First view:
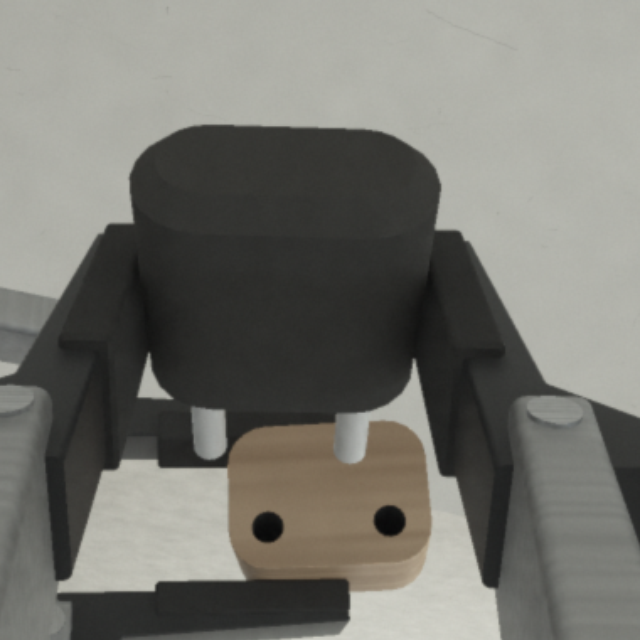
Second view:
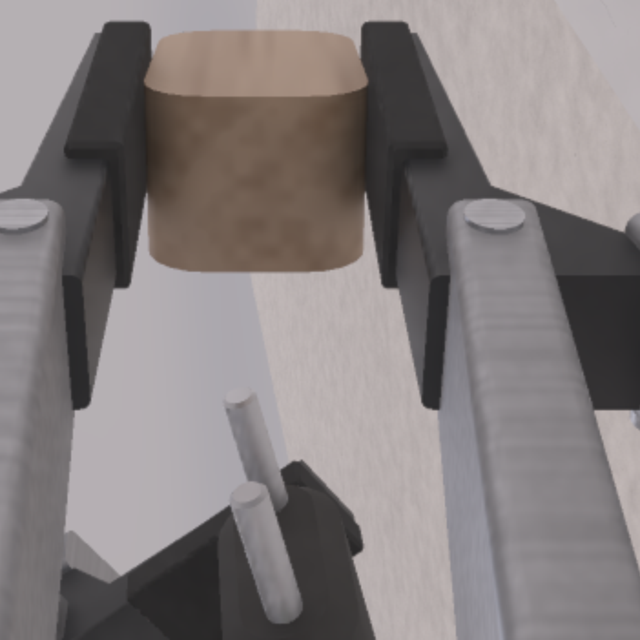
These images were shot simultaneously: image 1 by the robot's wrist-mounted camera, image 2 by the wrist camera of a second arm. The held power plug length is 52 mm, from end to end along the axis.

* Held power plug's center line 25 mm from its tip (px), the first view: (282, 332)
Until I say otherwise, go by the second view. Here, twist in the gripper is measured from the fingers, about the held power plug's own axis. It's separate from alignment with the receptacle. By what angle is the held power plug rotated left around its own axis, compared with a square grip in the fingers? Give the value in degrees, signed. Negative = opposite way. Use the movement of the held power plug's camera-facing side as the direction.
-1
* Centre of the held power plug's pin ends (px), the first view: (279, 450)
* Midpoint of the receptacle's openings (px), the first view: (328, 524)
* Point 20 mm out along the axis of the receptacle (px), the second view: (213, 375)
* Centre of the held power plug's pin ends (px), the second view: (242, 440)
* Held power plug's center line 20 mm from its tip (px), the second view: (284, 573)
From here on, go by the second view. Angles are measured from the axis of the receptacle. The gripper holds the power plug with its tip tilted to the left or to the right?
The tip is tilted to the left.
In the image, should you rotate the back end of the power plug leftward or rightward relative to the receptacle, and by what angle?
Leftward, 15°
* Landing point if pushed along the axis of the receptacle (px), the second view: (241, 237)
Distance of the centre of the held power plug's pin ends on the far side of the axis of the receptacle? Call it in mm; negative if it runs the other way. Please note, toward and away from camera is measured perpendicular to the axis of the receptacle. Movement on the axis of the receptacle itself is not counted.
-6.0
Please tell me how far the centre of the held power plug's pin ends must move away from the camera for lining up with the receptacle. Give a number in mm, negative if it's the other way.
6.0
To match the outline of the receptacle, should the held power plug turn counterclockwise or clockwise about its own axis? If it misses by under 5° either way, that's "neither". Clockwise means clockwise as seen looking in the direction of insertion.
neither
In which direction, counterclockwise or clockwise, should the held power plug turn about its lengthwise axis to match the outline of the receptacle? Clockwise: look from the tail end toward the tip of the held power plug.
Counterclockwise
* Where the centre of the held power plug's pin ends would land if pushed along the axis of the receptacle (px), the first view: (290, 504)
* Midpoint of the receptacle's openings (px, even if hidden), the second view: (212, 218)
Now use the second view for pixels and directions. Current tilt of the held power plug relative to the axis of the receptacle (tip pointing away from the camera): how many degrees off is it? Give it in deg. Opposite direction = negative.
-4
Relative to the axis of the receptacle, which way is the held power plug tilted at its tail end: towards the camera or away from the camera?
Away
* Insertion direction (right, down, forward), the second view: [0.00, -0.96, -0.27]
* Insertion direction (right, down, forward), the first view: [0.05, 0.44, 0.89]
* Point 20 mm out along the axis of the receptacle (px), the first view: (325, 484)
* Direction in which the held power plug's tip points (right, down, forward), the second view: [-0.25, -0.91, -0.34]
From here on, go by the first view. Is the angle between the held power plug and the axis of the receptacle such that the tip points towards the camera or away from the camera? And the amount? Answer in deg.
14° towards
